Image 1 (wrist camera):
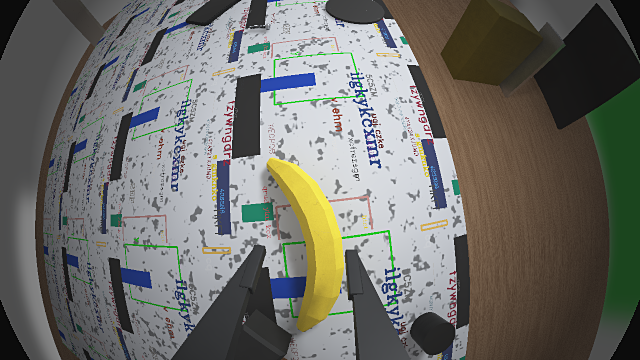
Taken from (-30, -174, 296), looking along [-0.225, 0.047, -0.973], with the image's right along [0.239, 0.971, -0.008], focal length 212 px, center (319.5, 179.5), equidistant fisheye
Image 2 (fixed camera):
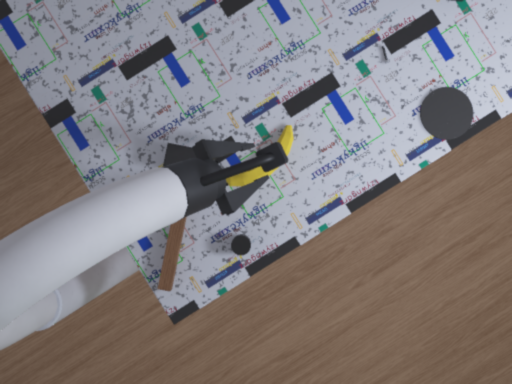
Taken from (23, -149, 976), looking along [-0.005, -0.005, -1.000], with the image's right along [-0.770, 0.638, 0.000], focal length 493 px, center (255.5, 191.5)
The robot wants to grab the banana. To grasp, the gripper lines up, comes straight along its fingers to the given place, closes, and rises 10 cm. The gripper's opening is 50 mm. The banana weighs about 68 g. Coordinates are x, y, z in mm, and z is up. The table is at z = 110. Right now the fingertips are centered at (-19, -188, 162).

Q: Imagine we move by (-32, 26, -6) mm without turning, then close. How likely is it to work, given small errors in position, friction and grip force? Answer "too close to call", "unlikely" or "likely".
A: unlikely
